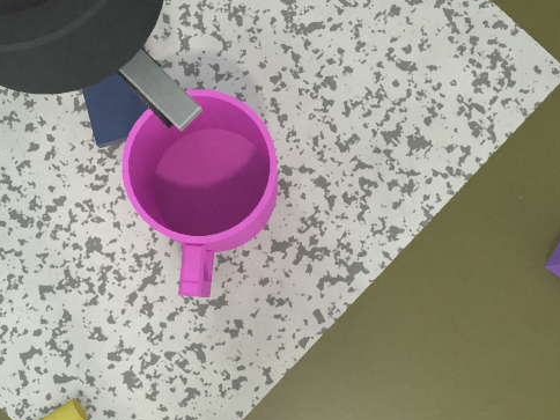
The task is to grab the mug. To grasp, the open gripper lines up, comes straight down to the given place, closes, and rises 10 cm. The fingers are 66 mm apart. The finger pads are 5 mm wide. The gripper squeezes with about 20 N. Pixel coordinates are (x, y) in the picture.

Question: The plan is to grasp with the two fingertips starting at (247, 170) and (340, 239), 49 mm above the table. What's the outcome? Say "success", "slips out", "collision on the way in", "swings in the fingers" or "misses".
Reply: success
